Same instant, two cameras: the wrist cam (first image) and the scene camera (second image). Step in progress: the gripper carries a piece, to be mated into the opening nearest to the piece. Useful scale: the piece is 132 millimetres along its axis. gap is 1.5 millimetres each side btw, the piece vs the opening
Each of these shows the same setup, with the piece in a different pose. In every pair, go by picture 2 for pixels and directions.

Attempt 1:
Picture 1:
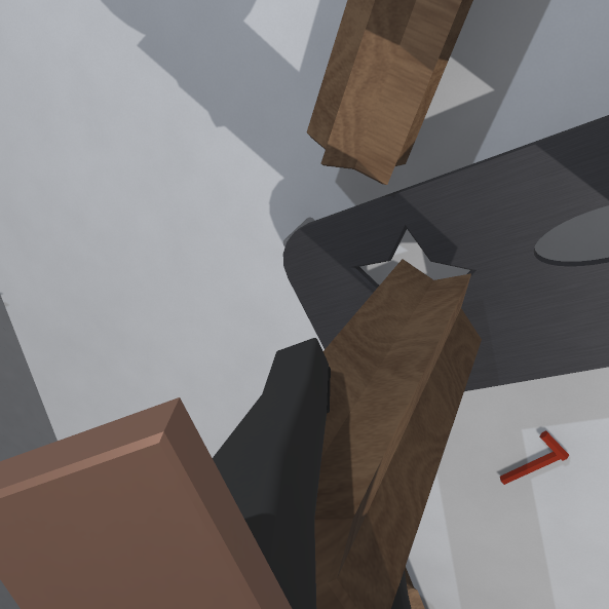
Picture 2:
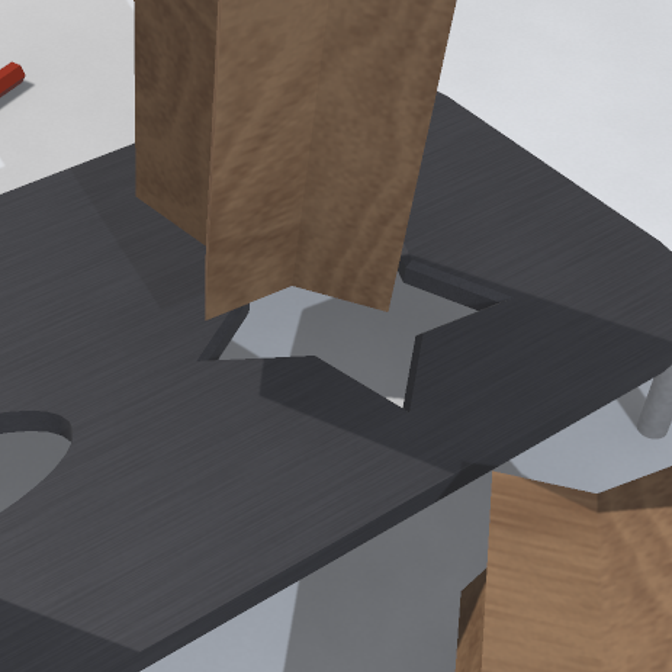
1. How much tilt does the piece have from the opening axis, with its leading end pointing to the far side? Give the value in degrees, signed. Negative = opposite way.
8
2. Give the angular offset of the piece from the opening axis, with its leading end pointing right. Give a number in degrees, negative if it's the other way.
-2

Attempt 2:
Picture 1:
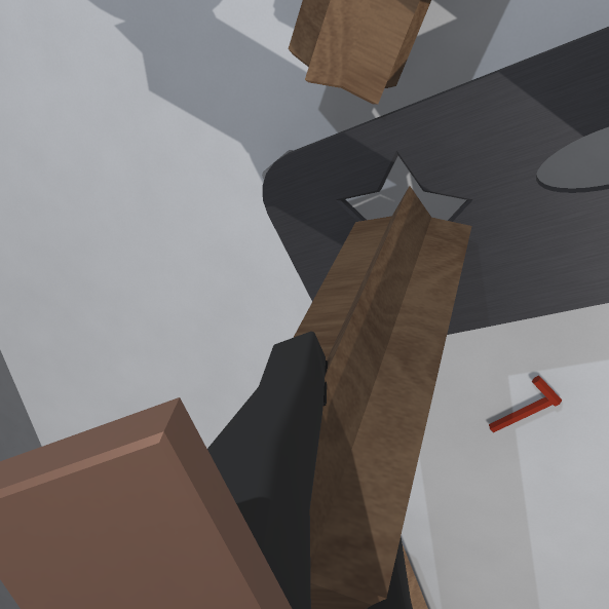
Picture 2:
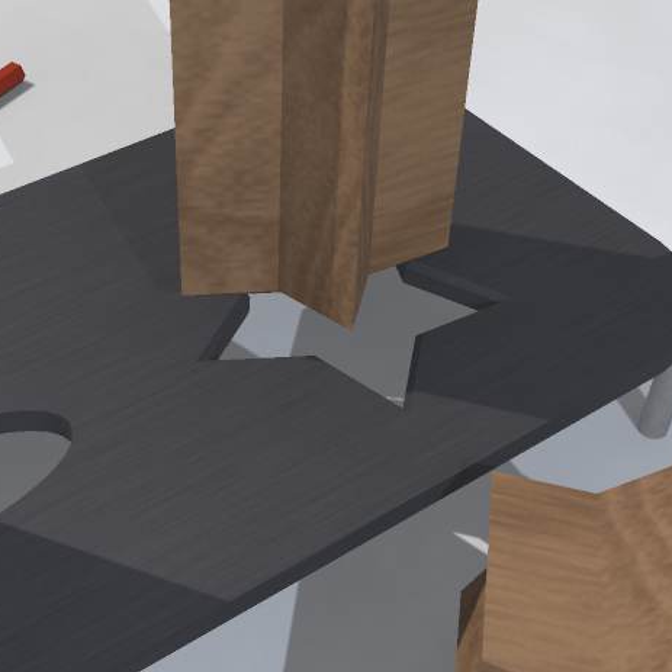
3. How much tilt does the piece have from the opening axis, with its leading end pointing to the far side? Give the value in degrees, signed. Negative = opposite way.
-3
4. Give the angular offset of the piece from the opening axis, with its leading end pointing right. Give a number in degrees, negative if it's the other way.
3

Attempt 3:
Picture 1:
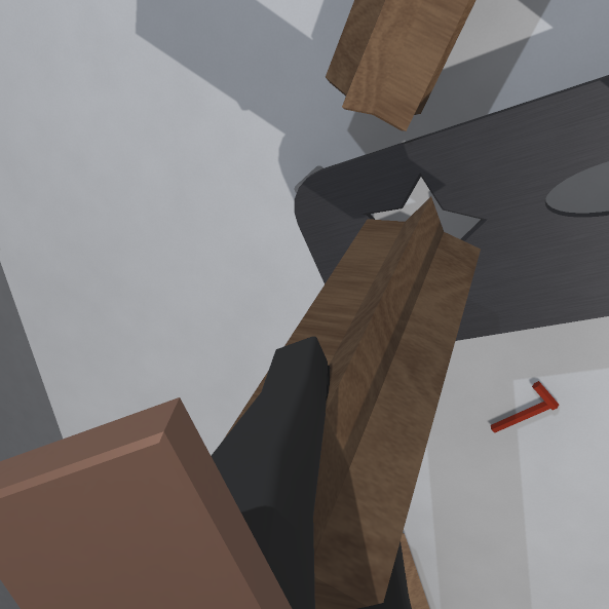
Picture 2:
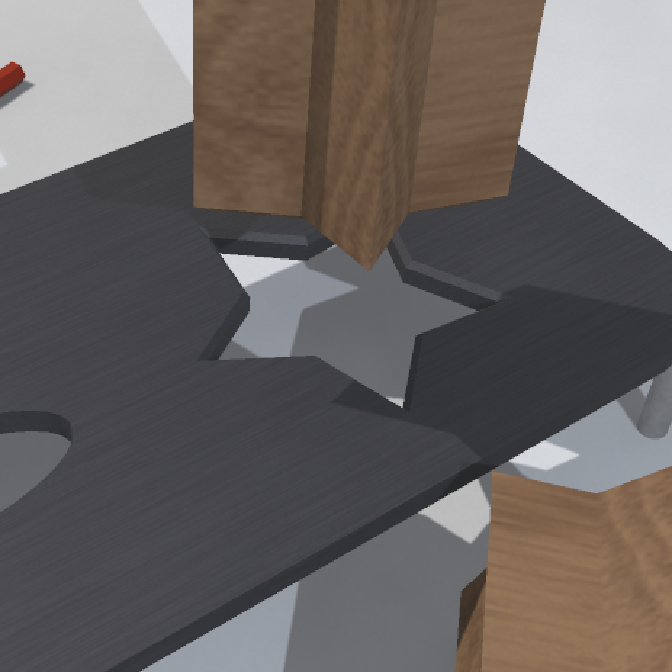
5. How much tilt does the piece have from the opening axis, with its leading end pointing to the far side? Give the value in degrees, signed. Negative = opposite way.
-1
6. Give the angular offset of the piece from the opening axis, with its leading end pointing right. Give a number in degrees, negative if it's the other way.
1
